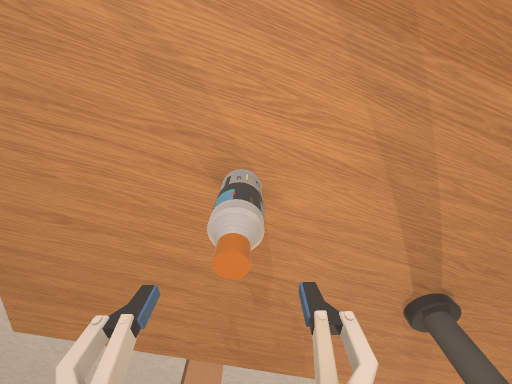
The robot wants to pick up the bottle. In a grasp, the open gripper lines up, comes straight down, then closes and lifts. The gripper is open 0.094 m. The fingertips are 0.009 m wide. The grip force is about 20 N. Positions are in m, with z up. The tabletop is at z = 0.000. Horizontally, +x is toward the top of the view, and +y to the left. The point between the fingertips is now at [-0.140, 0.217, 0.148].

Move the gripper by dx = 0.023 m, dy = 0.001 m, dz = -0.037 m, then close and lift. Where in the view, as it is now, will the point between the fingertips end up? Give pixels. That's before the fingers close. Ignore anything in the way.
[231, 227]

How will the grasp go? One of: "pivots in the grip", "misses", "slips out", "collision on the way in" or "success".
slips out
